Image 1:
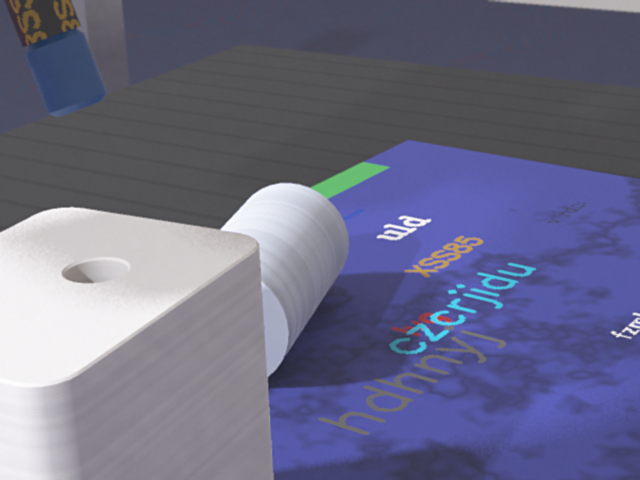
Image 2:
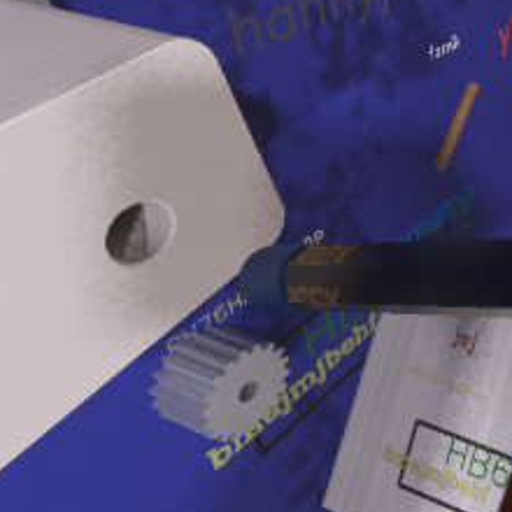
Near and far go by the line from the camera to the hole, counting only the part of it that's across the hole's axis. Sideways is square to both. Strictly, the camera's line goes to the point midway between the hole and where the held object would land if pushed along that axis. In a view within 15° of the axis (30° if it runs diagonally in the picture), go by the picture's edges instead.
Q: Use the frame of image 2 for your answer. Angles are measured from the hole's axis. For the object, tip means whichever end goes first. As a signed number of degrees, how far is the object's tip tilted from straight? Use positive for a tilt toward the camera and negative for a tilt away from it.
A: -17°
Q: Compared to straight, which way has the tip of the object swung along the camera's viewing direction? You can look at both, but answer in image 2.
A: Away from the camera
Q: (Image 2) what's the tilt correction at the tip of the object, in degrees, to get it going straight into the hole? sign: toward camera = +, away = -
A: +17°
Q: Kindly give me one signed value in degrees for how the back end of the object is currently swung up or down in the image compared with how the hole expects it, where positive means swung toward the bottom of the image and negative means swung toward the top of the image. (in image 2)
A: -10°
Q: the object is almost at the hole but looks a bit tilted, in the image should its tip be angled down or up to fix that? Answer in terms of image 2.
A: its tip should be angled up.
